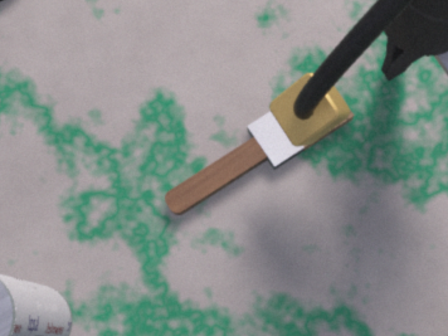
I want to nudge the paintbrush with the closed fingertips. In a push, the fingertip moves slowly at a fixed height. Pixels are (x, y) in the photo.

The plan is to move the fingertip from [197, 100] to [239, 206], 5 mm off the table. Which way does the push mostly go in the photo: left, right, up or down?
down

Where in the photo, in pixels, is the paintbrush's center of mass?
[266, 144]

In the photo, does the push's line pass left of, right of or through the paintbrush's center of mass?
Left of it

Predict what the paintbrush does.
It slides, and turns counterclockwise by about 30° (seen from above).
